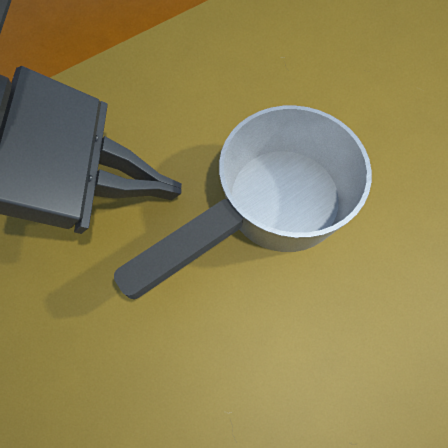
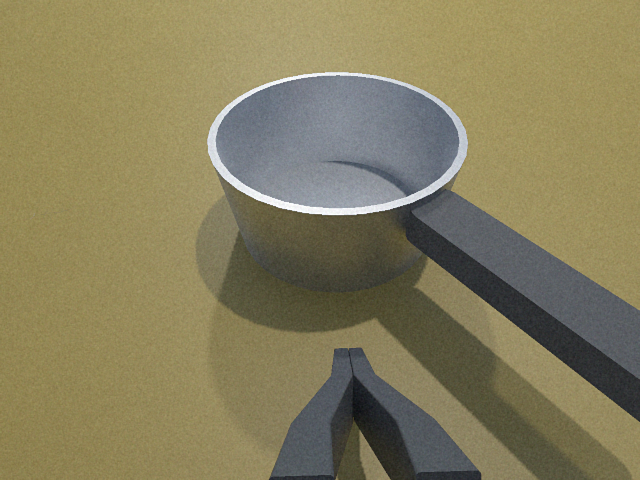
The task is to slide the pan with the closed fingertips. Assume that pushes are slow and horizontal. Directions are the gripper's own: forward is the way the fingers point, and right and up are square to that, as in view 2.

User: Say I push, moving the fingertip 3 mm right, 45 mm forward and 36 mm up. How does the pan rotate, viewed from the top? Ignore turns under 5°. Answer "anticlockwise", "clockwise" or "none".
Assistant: none

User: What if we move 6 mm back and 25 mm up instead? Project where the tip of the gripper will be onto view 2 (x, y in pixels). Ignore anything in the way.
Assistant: (348, 308)
